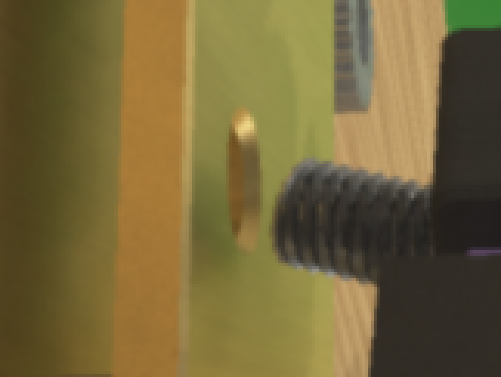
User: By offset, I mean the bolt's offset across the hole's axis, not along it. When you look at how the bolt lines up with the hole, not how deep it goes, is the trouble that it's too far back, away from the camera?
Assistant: Yes
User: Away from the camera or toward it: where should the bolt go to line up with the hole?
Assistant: Toward it
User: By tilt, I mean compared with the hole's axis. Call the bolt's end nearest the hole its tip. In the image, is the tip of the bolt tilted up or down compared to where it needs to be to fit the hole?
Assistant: up
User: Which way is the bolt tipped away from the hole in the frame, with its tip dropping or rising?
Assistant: rising
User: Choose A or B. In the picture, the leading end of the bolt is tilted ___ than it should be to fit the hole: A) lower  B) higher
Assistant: B
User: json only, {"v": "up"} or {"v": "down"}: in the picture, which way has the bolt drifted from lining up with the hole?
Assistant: {"v": "down"}
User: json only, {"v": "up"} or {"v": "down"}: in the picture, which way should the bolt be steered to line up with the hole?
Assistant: {"v": "up"}
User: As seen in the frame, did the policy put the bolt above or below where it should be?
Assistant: Below
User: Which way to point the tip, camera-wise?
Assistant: Toward the camera.
